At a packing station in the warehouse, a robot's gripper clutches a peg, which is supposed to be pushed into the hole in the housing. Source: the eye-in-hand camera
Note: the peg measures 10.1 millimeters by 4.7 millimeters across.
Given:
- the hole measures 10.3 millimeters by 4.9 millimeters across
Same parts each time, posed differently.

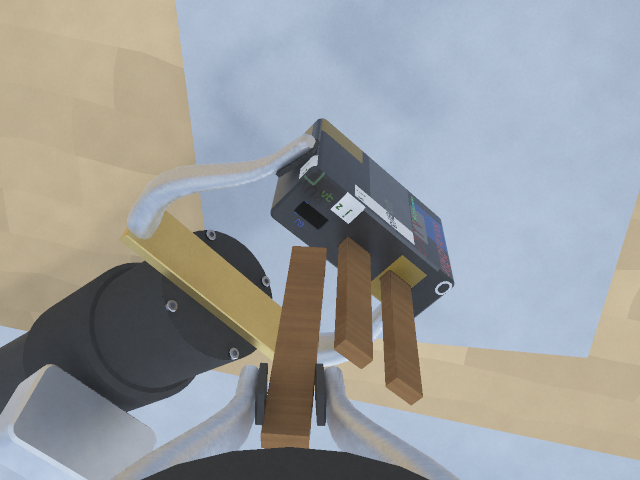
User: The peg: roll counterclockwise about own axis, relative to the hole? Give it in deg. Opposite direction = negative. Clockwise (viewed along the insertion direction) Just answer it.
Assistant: +40
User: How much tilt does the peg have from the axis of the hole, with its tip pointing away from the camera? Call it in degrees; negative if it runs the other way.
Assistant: -2
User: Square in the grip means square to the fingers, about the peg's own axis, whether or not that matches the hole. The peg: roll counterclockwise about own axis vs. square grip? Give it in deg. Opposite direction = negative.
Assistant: 0
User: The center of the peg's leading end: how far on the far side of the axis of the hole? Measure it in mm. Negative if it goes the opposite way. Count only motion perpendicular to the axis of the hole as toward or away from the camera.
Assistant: +1.5
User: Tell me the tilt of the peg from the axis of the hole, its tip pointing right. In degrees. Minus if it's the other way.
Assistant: +1
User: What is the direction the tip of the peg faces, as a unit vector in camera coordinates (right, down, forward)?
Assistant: [0.06, -0.55, 0.83]
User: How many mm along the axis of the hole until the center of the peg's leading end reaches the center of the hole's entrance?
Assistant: 19.5 mm

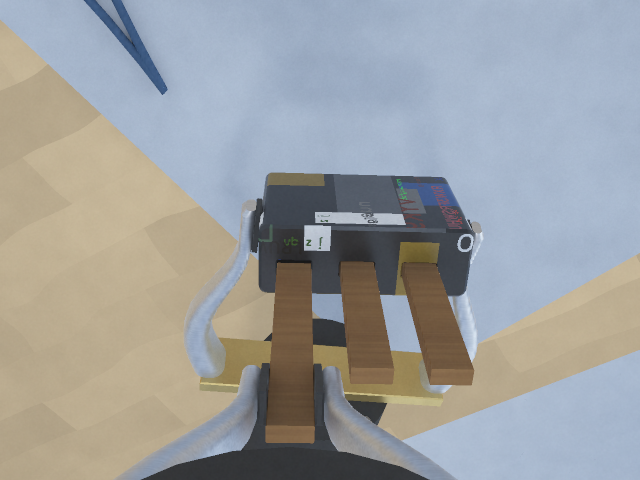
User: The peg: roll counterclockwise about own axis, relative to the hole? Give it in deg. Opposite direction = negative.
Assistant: 0
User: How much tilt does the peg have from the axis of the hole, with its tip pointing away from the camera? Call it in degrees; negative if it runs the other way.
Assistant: 0
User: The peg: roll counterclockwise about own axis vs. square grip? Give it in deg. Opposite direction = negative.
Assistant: 0
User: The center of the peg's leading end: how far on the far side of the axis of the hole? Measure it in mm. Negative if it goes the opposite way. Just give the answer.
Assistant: 0.0
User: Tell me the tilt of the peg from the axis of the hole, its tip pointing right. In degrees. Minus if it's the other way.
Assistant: 0
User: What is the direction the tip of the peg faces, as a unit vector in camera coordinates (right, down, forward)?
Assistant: [-0.03, -0.45, 0.89]
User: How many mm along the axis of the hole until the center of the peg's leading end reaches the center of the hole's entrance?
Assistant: 1.2 mm

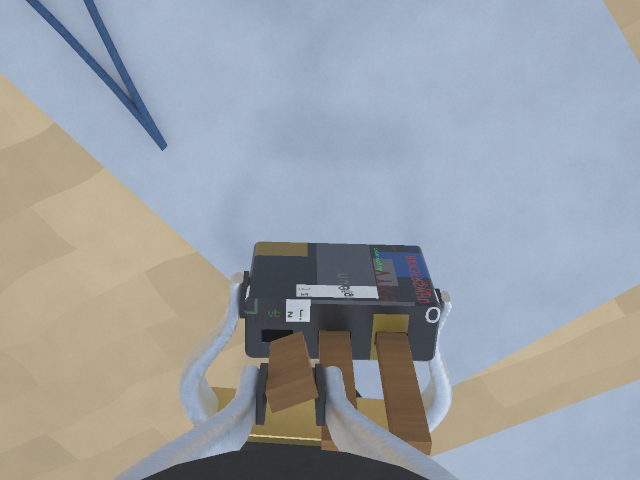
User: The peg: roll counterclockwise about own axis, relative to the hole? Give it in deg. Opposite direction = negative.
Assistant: +20
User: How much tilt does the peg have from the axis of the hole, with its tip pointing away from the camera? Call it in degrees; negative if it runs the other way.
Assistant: +26
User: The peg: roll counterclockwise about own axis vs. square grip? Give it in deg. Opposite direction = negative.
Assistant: +20
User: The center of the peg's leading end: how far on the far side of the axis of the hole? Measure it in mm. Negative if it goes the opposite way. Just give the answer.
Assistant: -7.3
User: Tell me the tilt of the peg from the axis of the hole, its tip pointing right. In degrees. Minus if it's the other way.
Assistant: -1
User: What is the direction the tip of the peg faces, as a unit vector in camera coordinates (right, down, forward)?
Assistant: [-0.06, 0.00, 1.00]
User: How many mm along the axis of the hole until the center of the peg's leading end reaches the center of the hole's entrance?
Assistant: 14.3 mm

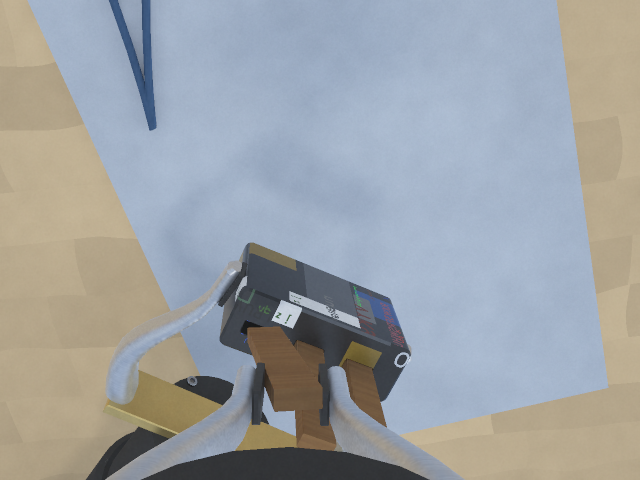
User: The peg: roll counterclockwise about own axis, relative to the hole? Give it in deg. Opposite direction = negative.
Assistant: +23
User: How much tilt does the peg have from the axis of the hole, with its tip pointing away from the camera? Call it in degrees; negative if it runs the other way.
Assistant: +18
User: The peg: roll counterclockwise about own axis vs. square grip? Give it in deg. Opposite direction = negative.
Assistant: +2
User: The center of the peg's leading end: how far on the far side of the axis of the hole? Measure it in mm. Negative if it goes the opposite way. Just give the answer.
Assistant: -10.0
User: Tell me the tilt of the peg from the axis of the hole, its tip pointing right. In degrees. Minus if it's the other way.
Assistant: -6
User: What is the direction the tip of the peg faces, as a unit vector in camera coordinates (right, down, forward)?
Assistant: [-0.19, -0.05, 0.98]
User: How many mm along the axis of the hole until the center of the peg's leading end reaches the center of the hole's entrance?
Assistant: 19.9 mm

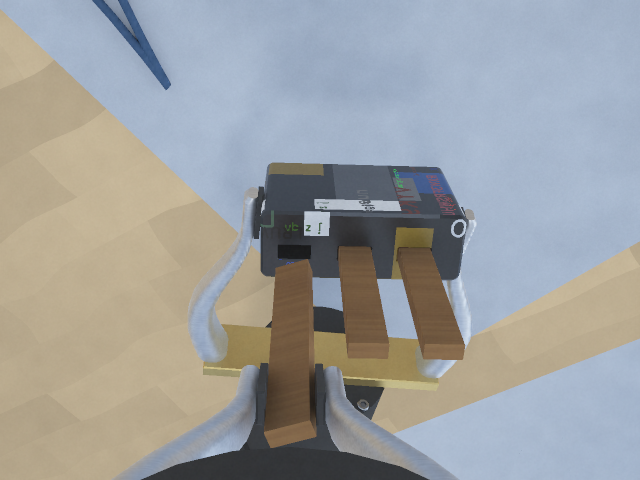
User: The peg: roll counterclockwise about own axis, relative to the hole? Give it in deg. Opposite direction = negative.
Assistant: +19
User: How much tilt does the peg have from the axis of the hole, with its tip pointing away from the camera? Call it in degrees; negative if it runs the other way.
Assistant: 0
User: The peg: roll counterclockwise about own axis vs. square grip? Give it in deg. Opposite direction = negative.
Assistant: +19
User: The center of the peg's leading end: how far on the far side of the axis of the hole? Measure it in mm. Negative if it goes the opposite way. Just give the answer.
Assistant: 0.0
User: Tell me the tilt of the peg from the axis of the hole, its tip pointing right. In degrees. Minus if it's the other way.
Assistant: 0
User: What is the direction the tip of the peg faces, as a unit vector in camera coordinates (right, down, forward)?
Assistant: [-0.03, -0.45, 0.89]
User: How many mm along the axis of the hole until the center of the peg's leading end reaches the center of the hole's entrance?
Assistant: 11.1 mm
